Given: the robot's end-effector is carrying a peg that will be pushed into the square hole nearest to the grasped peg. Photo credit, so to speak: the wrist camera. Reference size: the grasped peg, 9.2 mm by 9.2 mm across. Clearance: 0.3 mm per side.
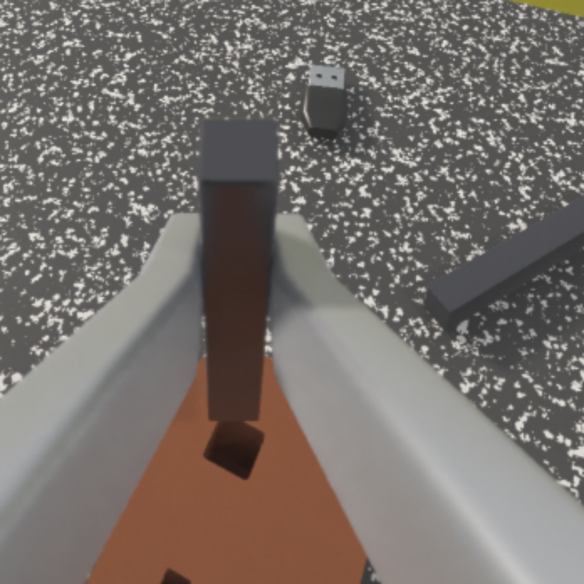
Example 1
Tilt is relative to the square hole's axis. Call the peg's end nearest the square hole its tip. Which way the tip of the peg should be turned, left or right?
It should be turned to the left.
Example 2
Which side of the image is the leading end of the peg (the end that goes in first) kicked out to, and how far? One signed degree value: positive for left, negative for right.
-6°
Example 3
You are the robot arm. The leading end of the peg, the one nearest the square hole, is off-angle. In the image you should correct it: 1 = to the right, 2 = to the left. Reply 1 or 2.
2
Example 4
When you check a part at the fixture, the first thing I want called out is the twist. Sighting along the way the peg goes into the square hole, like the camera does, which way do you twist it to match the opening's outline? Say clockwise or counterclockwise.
clockwise
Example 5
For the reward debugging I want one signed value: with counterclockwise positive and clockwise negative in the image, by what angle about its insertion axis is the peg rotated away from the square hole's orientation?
24°
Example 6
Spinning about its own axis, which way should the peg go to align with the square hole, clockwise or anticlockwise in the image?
It should go clockwise.
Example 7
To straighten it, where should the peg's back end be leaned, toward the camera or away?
It should be leaned away from the camera.
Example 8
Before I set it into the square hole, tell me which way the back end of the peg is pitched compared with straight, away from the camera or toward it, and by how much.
Toward the camera by 9°
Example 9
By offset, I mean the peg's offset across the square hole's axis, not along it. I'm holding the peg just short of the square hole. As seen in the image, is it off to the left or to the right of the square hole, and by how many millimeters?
To the left, 3.1 mm
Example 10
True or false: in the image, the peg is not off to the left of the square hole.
False
